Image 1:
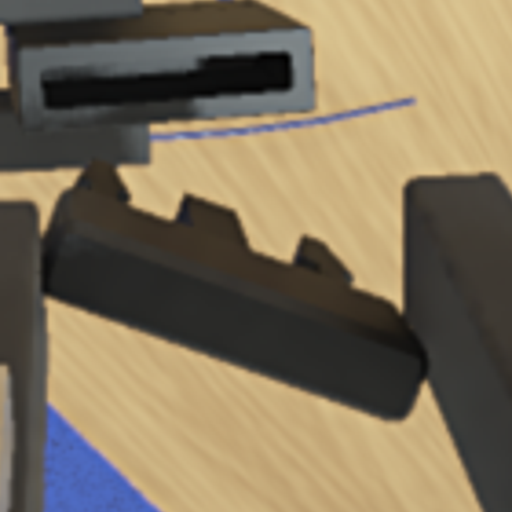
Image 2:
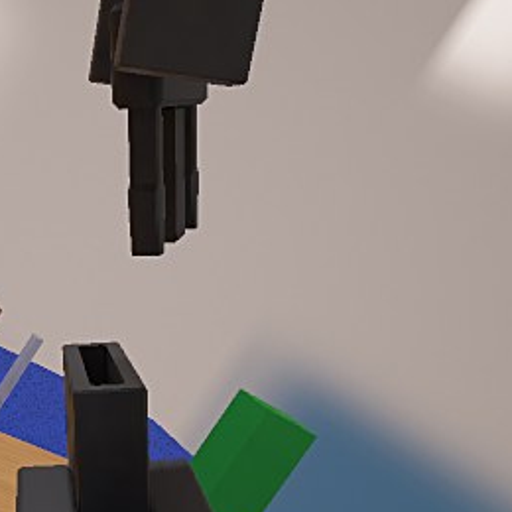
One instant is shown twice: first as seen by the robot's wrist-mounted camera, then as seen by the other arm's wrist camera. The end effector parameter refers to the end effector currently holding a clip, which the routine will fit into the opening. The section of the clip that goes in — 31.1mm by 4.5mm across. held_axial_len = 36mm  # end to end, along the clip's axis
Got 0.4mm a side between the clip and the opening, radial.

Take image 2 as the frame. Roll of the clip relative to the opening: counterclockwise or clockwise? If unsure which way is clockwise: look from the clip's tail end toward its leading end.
Clockwise

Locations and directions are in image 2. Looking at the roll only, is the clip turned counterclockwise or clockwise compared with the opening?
Clockwise

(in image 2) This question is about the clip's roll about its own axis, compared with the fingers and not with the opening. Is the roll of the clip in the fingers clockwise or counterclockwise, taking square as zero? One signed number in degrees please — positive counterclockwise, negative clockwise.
-23

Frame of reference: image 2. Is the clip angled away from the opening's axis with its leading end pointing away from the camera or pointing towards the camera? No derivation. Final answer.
Away

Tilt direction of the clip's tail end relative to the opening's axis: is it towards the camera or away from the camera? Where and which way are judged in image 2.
Towards

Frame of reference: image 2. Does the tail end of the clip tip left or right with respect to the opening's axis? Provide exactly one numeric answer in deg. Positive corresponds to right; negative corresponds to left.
0

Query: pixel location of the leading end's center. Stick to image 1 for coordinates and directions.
(202, 218)

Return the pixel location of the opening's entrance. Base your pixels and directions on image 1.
(168, 80)

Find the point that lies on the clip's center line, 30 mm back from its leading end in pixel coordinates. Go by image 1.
(228, 304)

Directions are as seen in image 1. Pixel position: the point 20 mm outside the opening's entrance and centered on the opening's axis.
(196, 110)

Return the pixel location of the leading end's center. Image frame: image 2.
(167, 240)

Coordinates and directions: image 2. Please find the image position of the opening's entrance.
(99, 362)

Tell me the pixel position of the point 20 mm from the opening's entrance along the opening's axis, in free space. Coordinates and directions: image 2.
(94, 245)

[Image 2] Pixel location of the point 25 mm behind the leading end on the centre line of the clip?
(164, 83)

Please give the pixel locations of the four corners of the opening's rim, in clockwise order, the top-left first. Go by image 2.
(77, 346), (105, 344), (126, 384), (90, 385)

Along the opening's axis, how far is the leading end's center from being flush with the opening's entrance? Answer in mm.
20.2 mm

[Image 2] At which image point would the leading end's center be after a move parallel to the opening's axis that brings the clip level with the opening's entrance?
(170, 359)

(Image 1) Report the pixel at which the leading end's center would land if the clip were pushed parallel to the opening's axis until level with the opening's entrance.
(173, 176)
